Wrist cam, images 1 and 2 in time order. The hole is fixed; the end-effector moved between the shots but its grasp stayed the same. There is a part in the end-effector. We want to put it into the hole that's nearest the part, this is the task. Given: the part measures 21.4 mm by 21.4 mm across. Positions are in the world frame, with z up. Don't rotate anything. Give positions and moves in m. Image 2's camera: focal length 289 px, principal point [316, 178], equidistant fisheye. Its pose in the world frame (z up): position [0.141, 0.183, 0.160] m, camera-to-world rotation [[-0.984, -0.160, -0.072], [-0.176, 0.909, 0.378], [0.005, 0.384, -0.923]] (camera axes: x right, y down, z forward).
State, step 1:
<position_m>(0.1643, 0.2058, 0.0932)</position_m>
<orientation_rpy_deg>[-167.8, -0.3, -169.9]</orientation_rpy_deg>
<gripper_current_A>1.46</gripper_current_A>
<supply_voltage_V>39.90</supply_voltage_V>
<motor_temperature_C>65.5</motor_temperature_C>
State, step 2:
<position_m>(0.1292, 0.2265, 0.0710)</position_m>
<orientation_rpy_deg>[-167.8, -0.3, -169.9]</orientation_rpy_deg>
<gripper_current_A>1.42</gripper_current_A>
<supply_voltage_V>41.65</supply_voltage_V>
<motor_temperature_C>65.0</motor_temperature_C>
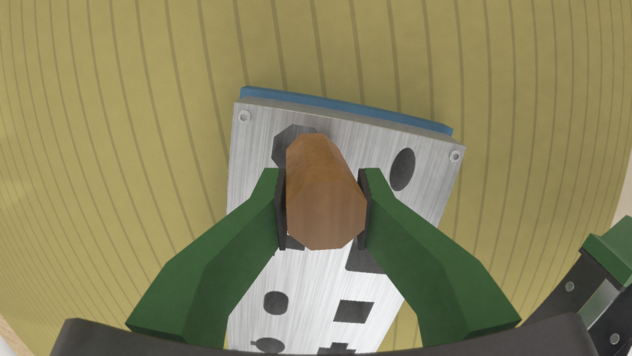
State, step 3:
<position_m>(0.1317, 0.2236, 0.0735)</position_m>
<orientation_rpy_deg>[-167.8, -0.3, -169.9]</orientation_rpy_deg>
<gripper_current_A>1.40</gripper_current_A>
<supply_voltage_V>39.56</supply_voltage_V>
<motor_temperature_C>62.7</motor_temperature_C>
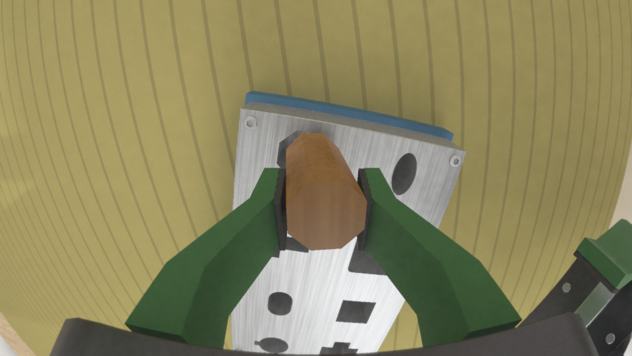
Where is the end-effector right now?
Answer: (0.1317, 0.2236, 0.0735)

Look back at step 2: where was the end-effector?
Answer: (0.1292, 0.2265, 0.0710)
